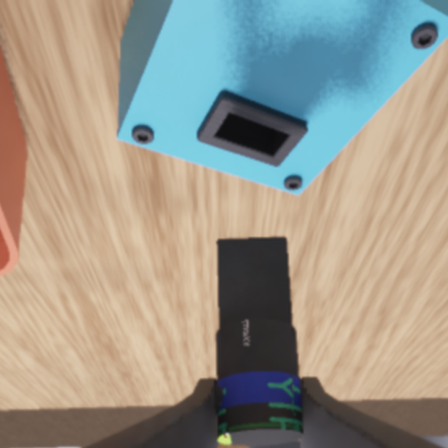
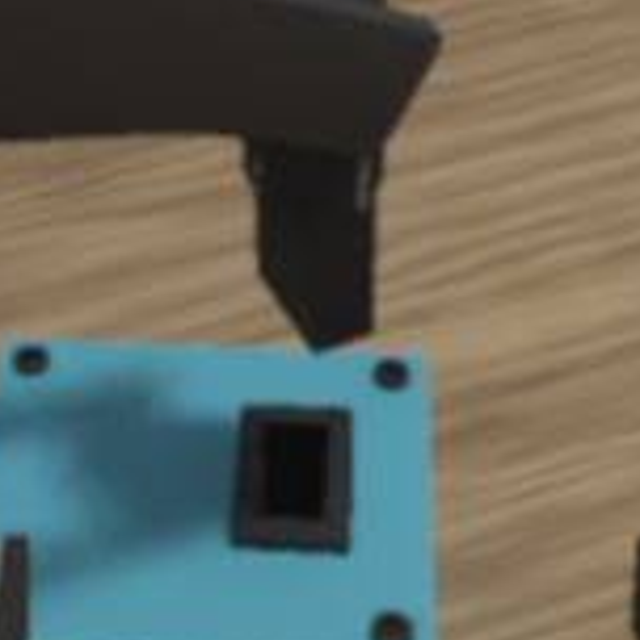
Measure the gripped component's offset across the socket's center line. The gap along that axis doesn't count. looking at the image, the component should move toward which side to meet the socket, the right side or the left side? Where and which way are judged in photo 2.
the left side
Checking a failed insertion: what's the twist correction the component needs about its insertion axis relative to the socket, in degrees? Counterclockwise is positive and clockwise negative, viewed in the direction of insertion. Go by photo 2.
-28.3°
